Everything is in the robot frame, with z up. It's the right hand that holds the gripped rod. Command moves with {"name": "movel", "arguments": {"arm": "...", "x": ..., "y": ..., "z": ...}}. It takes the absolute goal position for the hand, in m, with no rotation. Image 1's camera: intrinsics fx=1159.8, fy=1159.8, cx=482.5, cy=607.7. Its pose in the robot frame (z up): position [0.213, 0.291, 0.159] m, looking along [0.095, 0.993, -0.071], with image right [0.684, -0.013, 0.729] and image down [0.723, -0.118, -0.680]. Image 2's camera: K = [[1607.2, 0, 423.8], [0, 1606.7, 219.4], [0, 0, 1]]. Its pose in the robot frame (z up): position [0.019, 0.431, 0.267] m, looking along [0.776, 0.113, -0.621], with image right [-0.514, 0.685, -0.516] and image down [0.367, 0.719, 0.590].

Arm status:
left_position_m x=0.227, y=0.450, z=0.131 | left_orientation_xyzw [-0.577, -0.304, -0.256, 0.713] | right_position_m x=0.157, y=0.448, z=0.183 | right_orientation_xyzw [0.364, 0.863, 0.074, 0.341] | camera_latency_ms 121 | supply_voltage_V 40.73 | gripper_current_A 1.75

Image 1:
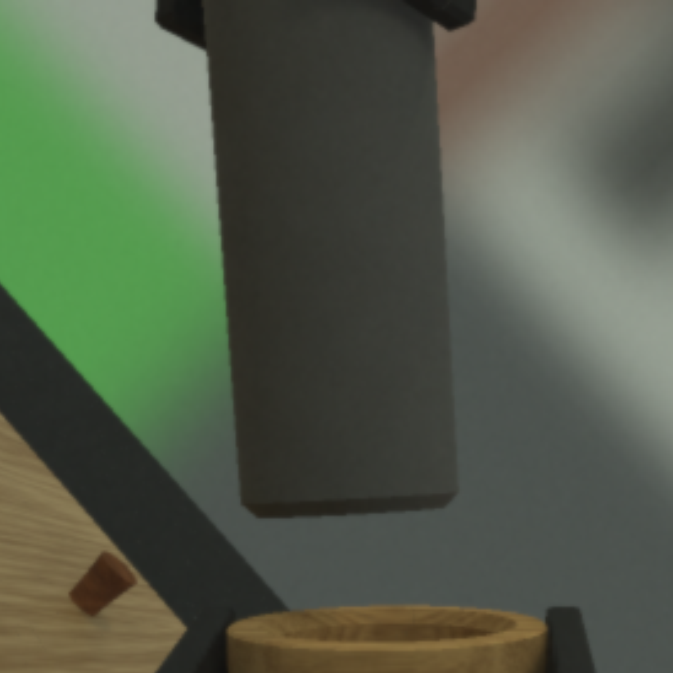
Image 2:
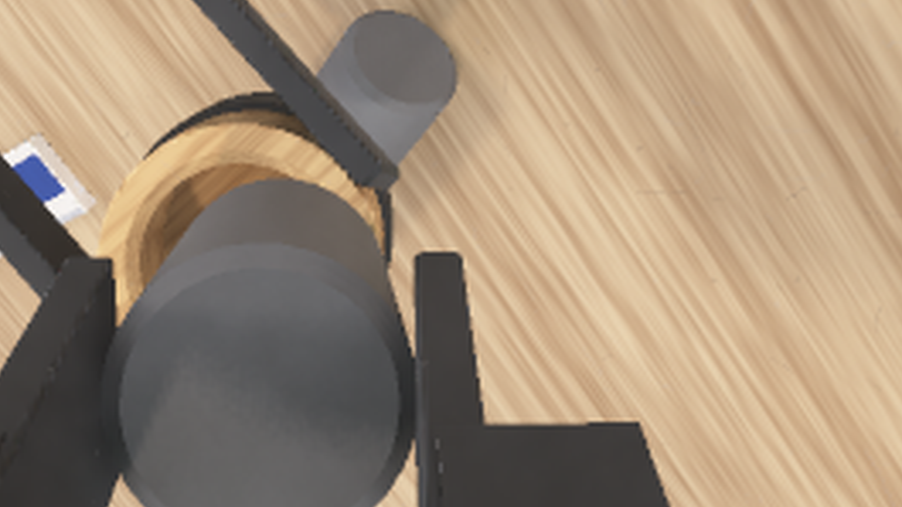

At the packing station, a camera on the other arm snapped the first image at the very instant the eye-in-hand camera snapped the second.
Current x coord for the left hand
0.227
